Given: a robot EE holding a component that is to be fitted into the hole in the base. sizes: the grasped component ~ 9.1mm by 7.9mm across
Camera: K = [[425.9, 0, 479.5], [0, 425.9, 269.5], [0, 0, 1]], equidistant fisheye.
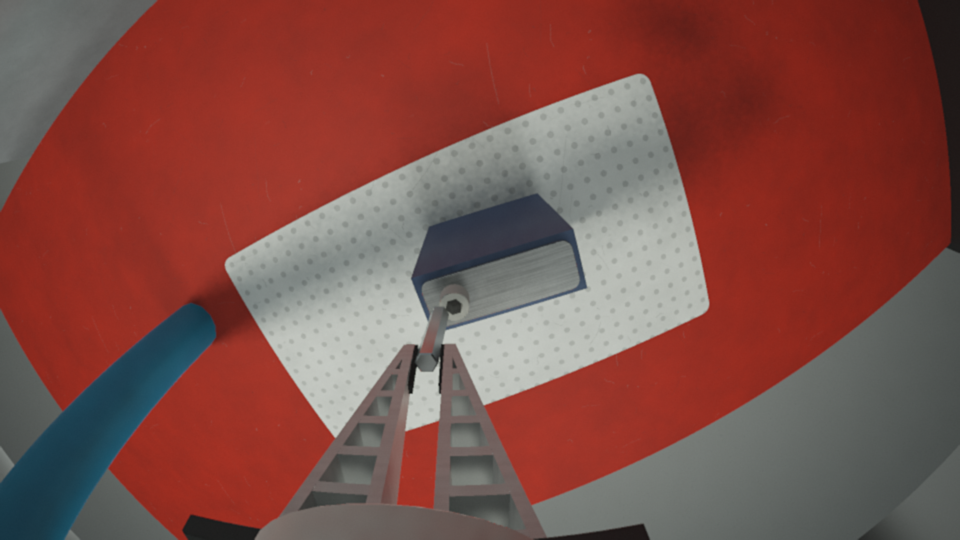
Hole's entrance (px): (454, 307)
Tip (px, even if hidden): (439, 313)
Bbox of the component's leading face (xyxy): [432, 307, 447, 320]
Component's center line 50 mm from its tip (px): (427, 357)
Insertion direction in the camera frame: [-0.03, -0.33, 0.94]
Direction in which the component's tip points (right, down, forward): [0.00, -0.23, 0.97]
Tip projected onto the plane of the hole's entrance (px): (441, 305)
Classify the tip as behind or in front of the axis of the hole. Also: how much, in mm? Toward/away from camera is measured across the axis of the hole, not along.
0 mm
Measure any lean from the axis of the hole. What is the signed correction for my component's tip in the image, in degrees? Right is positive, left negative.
-3°
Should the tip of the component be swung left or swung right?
It should be swung left.
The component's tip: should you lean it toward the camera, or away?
toward
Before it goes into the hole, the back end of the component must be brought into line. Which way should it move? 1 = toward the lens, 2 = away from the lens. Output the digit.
2
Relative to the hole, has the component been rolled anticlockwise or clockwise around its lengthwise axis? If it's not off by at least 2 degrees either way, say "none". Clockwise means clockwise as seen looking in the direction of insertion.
Clockwise
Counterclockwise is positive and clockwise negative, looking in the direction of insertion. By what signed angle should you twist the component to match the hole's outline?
+17°
